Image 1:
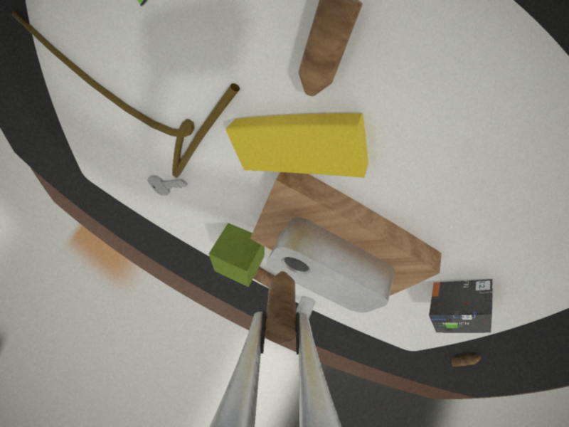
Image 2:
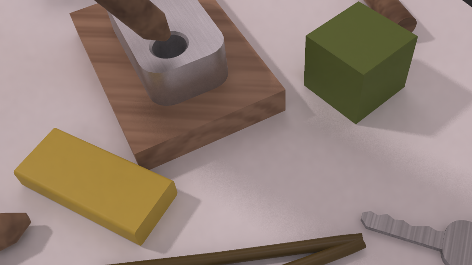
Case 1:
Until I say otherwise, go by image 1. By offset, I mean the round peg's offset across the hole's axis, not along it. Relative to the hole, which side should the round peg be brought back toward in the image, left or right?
Right
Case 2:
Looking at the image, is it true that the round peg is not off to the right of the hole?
Yes
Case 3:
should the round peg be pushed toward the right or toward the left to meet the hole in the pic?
toward the right
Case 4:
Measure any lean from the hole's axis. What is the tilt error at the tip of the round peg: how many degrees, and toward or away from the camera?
29° away from the camera
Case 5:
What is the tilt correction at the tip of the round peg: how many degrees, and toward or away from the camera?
29° toward the camera
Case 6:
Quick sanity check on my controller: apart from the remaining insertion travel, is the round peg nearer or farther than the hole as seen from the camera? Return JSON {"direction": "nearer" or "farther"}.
{"direction": "nearer"}
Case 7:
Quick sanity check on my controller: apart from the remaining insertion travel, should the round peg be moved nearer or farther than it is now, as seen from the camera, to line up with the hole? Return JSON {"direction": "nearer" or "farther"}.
{"direction": "farther"}
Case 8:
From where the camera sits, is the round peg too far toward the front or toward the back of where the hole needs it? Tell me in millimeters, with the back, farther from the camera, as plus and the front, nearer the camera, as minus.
-1.9 mm
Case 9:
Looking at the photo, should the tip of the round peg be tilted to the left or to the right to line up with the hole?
To the right.
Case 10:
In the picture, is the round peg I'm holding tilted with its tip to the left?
Yes
